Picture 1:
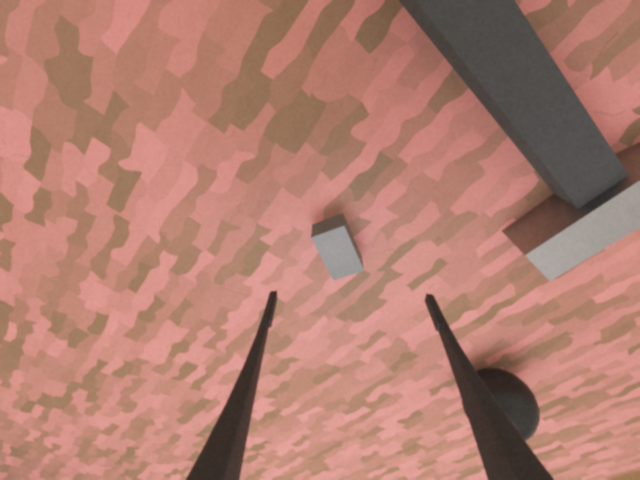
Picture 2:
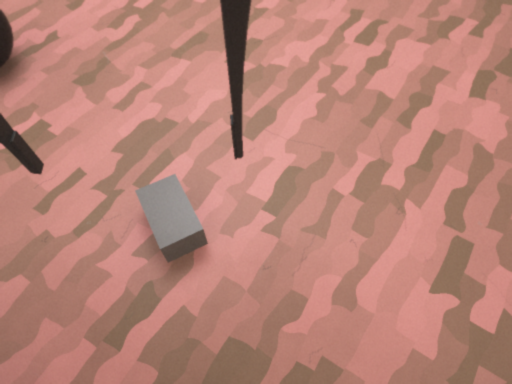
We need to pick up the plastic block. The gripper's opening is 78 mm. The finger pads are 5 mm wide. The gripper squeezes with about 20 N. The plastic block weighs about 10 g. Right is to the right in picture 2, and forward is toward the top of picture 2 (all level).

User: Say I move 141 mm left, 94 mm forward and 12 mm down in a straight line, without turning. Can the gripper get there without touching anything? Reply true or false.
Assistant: true
